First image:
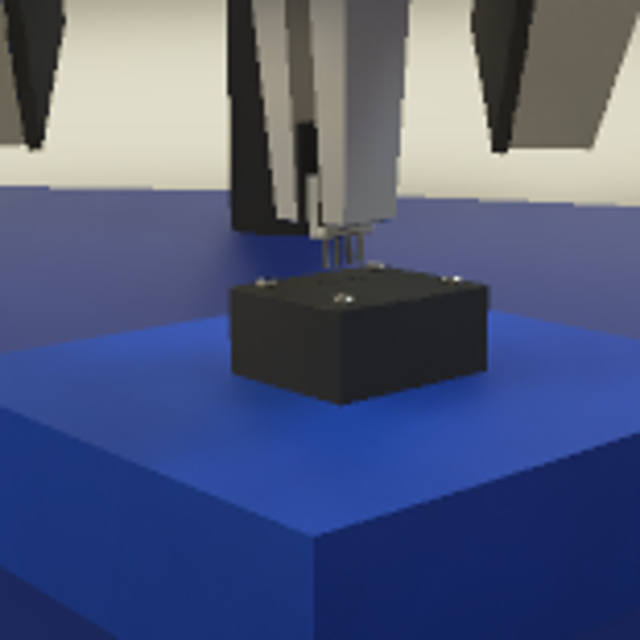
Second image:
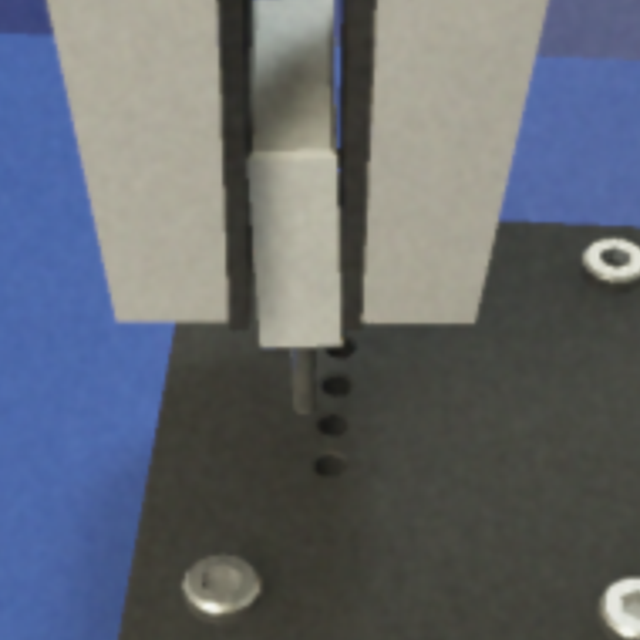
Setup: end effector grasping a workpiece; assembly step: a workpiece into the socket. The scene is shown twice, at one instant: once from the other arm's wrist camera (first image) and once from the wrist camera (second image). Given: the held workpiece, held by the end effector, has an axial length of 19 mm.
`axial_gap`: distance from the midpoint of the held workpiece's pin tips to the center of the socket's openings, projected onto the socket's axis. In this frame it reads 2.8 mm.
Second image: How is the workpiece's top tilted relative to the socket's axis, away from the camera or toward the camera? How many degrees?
0 deg
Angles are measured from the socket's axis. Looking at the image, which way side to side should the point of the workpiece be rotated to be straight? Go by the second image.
Left
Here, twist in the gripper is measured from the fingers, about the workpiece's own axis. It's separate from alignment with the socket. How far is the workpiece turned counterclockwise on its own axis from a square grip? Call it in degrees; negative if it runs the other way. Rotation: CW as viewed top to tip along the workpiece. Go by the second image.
0
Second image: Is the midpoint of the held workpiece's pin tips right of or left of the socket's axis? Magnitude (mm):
Left, 1.9 mm
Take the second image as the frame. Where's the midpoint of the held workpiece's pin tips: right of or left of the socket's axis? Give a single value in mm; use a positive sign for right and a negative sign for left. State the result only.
-1.9
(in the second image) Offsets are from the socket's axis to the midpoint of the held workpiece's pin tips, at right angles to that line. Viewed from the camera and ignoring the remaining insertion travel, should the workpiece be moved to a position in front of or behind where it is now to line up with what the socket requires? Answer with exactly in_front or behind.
in_front
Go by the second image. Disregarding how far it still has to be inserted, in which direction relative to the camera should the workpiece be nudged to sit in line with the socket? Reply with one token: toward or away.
toward
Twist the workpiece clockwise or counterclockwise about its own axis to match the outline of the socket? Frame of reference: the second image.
Clockwise
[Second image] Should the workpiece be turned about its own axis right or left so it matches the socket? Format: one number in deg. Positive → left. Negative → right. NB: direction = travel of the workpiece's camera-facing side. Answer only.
4
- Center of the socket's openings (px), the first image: (343, 280)
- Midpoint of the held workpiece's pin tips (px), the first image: (343, 265)
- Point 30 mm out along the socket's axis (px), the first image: (342, 136)
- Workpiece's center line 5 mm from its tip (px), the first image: (342, 241)
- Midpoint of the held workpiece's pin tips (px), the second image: (304, 347)
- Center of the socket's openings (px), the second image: (335, 403)
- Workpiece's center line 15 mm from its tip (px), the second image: (295, 141)
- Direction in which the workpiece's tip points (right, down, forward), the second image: [0.05, 0.65, 0.75]
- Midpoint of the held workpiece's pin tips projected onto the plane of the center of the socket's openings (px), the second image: (304, 380)
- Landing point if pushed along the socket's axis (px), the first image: (343, 278)
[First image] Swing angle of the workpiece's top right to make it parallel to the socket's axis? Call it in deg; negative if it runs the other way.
2
